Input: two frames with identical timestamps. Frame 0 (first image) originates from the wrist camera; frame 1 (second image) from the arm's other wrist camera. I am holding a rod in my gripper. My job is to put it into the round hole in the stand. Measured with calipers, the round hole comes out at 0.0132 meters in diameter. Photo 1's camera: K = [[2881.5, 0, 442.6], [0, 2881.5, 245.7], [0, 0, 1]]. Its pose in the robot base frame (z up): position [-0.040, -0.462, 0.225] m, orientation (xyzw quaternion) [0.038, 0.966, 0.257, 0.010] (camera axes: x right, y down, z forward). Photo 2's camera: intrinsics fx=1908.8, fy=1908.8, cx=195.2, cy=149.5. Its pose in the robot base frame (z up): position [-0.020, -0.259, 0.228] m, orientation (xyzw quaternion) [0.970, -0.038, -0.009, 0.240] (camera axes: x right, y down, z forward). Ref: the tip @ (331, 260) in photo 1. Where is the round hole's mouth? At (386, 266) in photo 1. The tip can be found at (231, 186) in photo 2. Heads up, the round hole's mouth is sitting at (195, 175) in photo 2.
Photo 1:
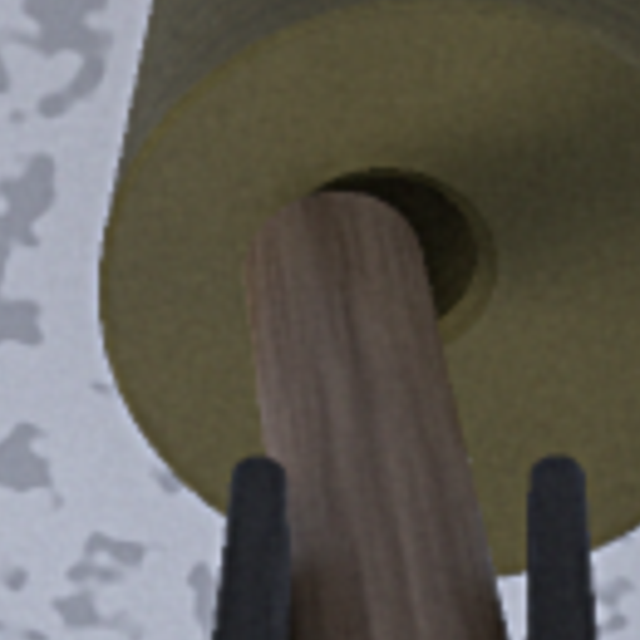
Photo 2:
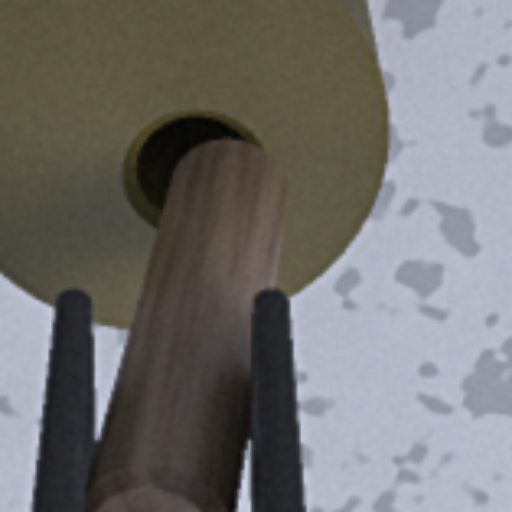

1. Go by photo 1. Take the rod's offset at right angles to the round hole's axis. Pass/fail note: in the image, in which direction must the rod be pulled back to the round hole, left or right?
Right
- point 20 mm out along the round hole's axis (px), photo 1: (381, 418)
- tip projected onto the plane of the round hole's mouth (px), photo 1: (332, 255)
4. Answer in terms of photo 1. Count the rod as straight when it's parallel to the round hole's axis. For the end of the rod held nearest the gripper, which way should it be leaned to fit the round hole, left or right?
left
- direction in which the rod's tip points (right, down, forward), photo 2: [0.12, -0.45, 0.88]
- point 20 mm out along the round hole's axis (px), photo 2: (195, 271)
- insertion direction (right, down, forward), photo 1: [0.00, -0.50, 0.87]
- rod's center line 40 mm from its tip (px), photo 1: (391, 600)
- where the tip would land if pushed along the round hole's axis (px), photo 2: (231, 182)
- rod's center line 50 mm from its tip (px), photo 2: (169, 459)
